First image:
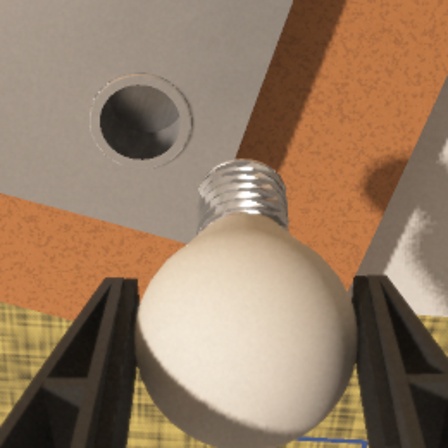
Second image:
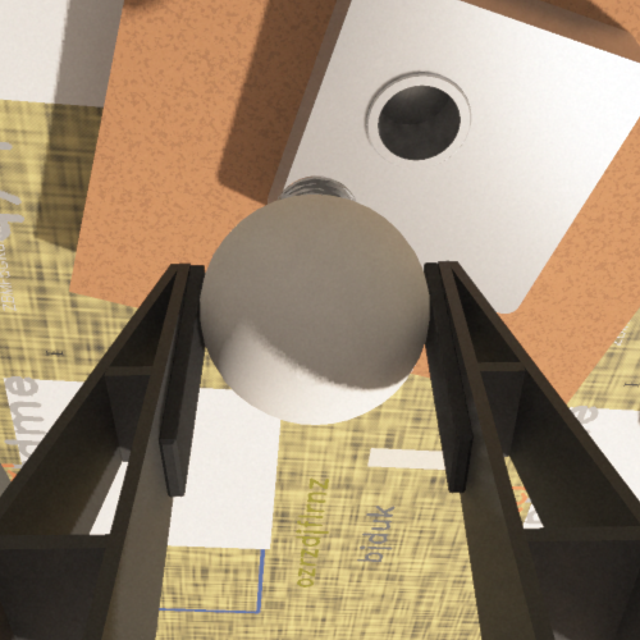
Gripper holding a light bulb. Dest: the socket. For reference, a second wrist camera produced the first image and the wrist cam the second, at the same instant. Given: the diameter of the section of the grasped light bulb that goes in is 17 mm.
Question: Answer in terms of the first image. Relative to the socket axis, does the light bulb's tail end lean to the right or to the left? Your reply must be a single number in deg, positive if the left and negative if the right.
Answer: -3
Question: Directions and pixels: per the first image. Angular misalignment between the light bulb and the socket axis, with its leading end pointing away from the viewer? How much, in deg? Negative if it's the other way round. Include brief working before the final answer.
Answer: Leading end at (241,192)
50 mm back along its center line: (247,399)
If it were straight, that would be at (242,348)
The difference has a component of 54.4 px away from the viewer
At about 5.5 px/mm, that's 54.4 / 5.5 = 9.9 mm
Its tail end leans asin(9.9 / 50) = 11° that way, so its leading end points toward the viewer
=> -11
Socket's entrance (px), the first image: (139,122)
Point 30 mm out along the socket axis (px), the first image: (124,178)
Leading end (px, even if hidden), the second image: (316,215)
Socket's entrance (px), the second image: (419,124)
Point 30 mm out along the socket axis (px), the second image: (433,197)
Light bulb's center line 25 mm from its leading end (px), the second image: (315,273)
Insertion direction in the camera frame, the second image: [-0.02, -0.67, 0.74]
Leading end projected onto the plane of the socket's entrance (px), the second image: (315,123)
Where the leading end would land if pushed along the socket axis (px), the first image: (241,122)
